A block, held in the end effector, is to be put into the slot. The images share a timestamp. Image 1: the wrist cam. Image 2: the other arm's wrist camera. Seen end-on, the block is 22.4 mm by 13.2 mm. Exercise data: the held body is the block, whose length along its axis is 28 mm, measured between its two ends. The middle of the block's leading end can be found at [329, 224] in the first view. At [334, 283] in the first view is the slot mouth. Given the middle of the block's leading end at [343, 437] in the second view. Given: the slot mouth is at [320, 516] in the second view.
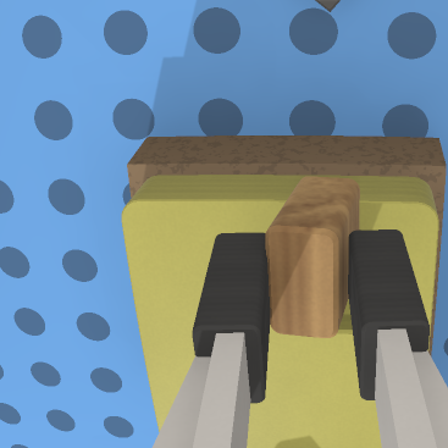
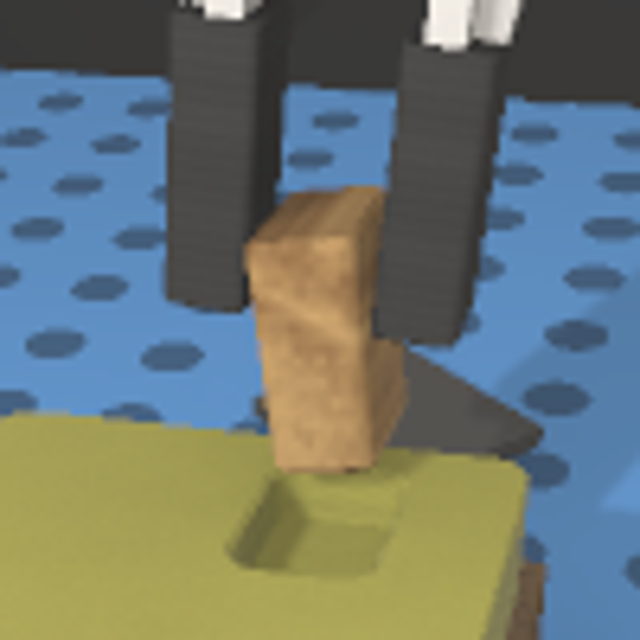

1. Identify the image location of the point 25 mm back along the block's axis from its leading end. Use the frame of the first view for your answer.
[305, 277]
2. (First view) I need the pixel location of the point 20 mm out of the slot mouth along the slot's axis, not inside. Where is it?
[330, 331]
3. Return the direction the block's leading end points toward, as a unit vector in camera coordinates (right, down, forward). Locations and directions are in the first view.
[0.17, -0.44, 0.88]
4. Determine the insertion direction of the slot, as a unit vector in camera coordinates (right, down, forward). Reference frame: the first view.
[0.04, -0.46, 0.89]
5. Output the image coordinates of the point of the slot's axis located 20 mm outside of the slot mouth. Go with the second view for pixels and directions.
[322, 359]
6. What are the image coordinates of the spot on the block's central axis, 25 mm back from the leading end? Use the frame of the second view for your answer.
[321, 241]
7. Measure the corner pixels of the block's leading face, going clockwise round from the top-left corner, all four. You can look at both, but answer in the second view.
[319, 407], [403, 404], [370, 471], [279, 473]
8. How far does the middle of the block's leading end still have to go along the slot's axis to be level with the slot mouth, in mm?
2.7 mm
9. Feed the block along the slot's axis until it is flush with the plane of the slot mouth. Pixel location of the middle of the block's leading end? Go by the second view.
[342, 457]
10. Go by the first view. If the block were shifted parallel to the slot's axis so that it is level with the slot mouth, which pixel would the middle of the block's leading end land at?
[330, 219]
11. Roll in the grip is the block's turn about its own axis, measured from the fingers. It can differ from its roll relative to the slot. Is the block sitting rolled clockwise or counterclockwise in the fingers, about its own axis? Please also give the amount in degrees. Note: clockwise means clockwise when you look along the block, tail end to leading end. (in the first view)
0°
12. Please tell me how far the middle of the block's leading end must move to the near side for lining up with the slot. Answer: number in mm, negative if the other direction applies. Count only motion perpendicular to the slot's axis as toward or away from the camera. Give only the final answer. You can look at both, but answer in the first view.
-15.9
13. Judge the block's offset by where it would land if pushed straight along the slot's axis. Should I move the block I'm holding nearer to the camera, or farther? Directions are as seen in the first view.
I should move it farther.
